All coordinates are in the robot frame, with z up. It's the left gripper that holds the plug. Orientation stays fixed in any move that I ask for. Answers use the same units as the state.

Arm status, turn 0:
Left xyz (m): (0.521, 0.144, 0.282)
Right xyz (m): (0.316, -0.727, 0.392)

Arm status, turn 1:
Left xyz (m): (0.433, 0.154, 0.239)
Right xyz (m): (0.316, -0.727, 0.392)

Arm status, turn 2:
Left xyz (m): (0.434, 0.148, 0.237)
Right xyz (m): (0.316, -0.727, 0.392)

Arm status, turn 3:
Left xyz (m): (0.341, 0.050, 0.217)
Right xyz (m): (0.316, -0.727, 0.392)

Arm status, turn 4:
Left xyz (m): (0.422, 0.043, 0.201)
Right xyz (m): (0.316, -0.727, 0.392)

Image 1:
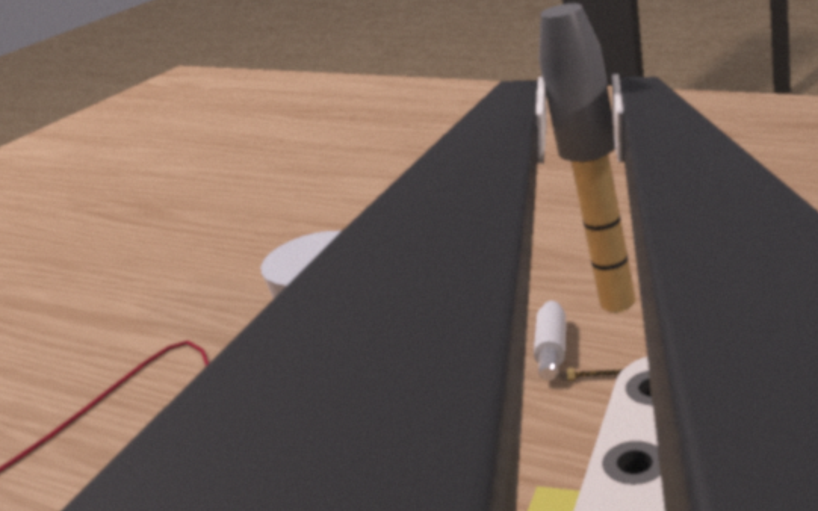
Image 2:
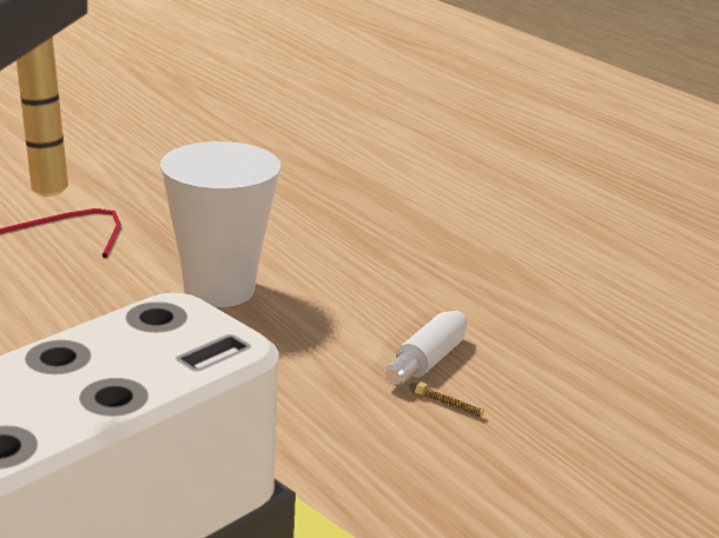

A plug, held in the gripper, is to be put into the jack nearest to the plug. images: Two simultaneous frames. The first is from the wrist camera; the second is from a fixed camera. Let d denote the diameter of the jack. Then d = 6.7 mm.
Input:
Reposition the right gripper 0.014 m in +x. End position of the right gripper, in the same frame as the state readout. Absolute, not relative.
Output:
(0.330, -0.727, 0.392)

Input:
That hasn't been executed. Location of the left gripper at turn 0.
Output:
(0.521, 0.144, 0.282)

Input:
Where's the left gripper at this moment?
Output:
(0.422, 0.043, 0.201)

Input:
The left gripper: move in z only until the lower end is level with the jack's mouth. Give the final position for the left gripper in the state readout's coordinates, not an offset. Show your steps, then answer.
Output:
Now at (0.422, 0.043, 0.201)
Move by (0.000, 0.000, -0.033)
x: 0.422 + 0.000 = 0.422
y: 0.043 + 0.000 = 0.043
z: 0.201 - 0.033 = 0.168
=> (0.422, 0.043, 0.168)
